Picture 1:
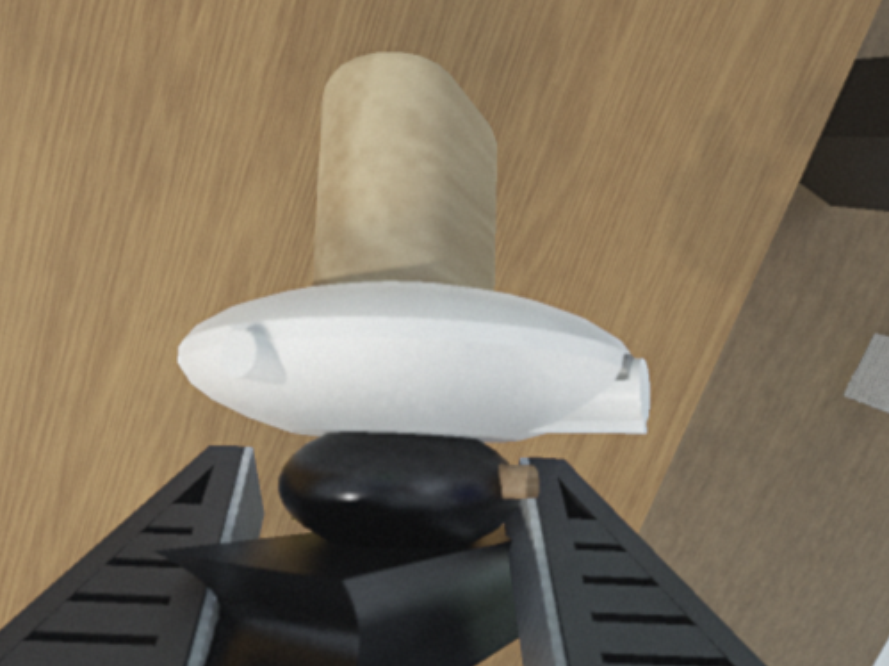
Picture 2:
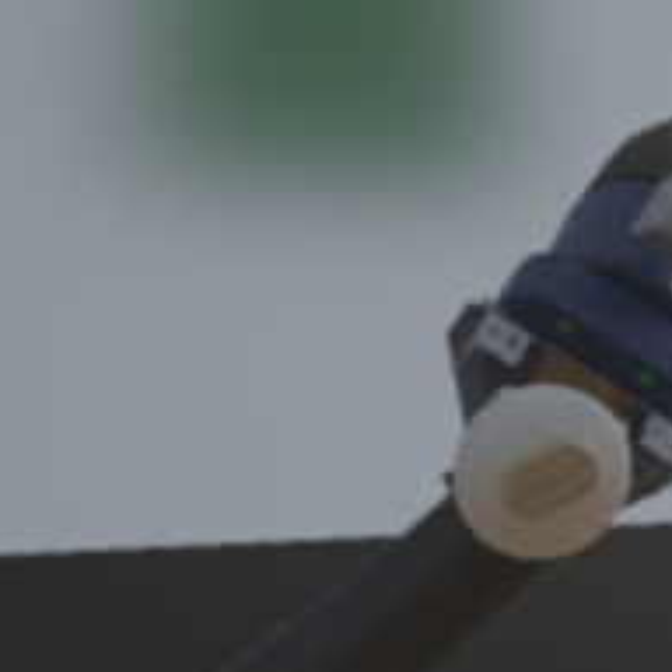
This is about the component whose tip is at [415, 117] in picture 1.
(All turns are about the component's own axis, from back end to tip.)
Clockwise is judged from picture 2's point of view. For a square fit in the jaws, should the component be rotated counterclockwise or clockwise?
Counterclockwise

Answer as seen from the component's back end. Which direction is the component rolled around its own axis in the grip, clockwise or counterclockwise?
Counterclockwise

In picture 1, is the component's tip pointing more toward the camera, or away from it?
Away

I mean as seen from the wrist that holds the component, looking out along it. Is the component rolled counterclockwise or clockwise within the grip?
Counterclockwise
